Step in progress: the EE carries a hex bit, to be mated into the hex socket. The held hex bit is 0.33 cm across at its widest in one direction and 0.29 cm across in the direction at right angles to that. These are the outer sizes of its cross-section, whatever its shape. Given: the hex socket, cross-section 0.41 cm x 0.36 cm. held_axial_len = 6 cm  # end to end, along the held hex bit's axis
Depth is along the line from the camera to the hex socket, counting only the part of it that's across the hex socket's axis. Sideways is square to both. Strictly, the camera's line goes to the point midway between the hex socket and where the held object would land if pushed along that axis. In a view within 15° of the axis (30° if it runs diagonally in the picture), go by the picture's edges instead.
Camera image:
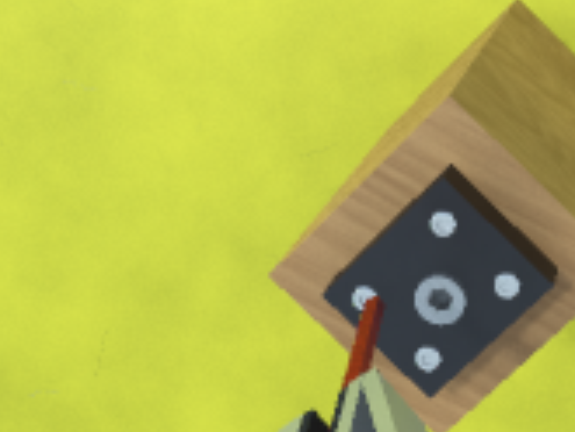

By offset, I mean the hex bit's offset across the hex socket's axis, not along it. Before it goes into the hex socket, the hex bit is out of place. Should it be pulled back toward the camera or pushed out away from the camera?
Pushed out

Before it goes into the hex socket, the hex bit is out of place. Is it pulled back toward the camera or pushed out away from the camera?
Pulled back

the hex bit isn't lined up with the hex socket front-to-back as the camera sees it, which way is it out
forward, toward the camera

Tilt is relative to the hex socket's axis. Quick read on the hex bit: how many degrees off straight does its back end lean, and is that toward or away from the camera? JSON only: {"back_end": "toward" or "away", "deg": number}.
{"back_end": "toward", "deg": 3}

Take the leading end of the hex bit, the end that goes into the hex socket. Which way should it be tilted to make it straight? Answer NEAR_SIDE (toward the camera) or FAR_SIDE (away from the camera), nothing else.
NEAR_SIDE

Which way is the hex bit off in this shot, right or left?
It's off to the left.

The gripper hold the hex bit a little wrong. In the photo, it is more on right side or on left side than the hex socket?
Left side

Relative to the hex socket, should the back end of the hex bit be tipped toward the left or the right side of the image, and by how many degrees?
Toward the left side, 6 degrees
